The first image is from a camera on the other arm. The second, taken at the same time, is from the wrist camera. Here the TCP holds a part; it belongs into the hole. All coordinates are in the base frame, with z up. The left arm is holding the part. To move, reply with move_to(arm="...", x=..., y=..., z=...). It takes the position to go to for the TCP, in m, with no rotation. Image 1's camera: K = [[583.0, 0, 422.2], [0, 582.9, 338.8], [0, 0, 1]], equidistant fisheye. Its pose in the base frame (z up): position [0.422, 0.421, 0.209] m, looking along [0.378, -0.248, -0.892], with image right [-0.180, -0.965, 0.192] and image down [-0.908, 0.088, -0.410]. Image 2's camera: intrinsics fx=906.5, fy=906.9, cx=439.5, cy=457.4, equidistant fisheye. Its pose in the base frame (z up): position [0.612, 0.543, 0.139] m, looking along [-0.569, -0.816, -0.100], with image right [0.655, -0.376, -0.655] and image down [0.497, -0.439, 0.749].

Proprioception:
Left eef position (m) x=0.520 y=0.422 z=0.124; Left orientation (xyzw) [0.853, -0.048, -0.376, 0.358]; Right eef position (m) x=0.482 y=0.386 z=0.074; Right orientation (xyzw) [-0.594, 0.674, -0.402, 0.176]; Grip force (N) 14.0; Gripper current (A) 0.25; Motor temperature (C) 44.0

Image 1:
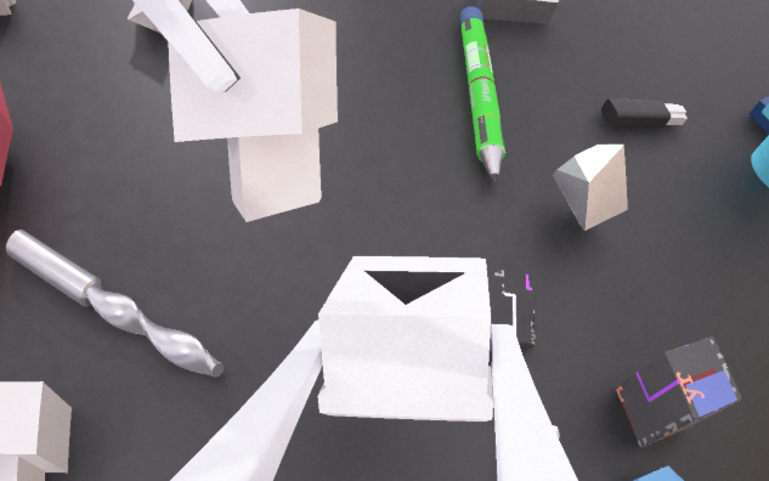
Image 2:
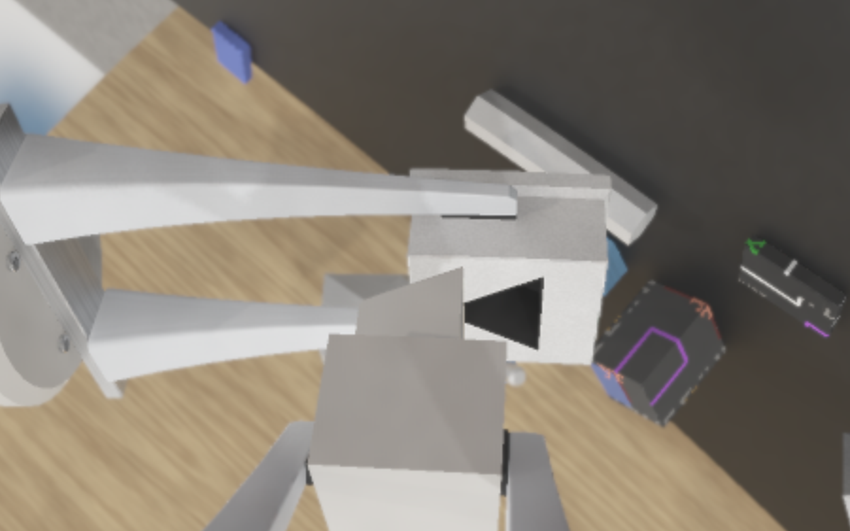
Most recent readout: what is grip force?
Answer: 14.0 N

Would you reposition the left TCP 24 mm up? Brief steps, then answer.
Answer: Now at x=0.520 y=0.422 z=0.124
Move by x=0.000 y=0.000 z=0.024
x: 0.520 + 0.000 = 0.520
y: 0.422 + 0.000 = 0.422
z: 0.124 + 0.024 = 0.148
=> move_to(arm="left", x=0.520, y=0.422, z=0.148)

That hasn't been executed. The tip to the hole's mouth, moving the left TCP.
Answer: move_to(arm="left", x=0.508, y=0.387, z=0.106)
